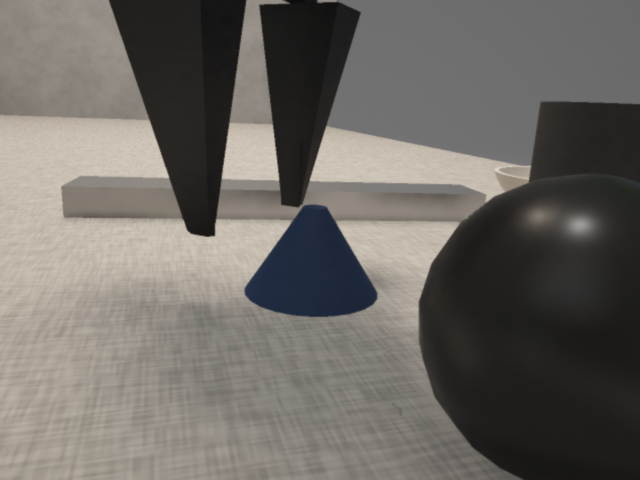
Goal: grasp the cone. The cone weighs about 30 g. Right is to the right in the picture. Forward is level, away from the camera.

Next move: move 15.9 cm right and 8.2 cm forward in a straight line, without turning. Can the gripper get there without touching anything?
No.
